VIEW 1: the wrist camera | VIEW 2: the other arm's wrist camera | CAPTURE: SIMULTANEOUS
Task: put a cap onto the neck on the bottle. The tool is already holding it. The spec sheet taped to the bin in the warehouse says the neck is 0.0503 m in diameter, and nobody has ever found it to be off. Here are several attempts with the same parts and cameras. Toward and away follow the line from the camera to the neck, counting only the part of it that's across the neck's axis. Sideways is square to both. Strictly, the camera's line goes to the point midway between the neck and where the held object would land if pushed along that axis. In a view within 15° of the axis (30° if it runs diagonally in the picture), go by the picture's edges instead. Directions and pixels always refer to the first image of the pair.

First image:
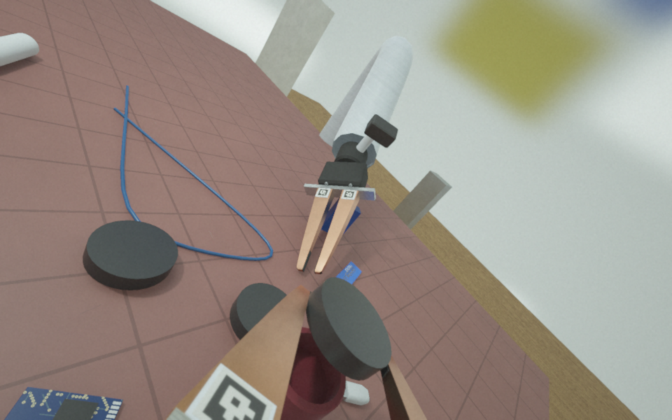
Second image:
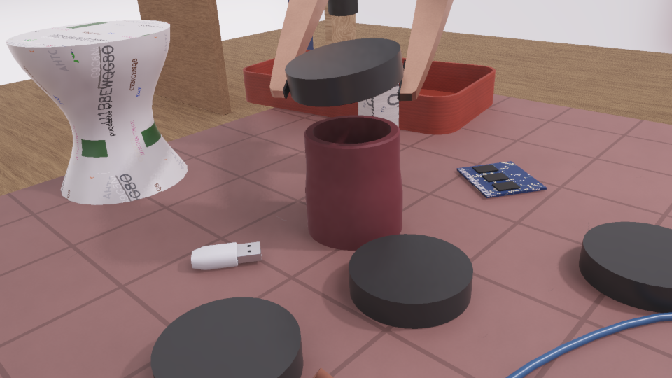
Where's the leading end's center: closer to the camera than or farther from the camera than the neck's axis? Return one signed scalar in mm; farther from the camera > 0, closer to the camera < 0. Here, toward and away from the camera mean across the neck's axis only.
7.6
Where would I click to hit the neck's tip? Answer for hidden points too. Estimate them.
[312, 365]
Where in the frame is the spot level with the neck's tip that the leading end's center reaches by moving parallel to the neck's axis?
[316, 354]

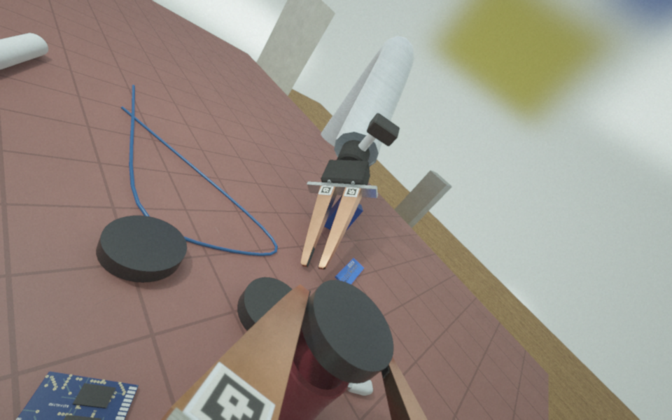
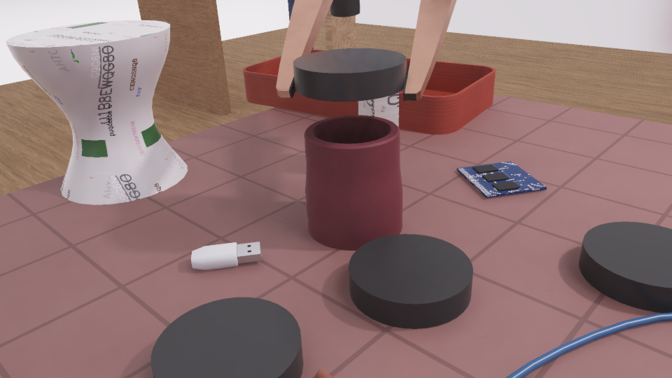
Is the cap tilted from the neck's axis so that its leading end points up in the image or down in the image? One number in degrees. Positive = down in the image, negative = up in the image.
0
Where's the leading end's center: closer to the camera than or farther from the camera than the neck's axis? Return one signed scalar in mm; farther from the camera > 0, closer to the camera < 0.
0.0
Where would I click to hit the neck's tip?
[319, 353]
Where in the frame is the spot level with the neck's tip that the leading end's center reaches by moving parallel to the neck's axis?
[319, 353]

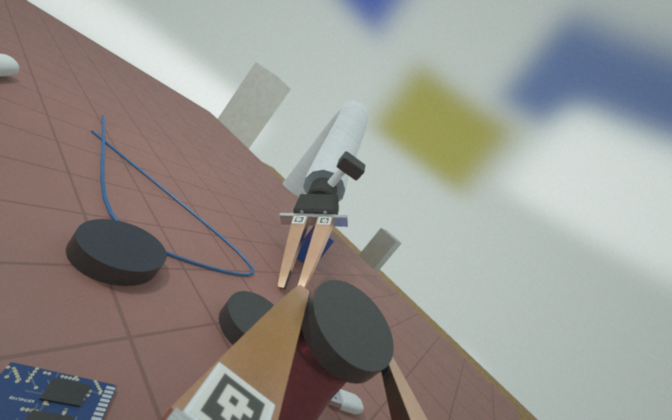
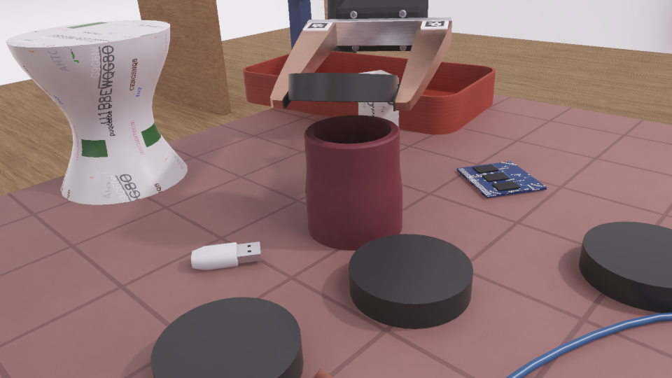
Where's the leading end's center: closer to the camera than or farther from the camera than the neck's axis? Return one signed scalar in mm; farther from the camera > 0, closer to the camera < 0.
-1.1
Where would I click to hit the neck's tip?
[320, 343]
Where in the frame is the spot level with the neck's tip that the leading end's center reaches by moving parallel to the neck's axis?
[326, 350]
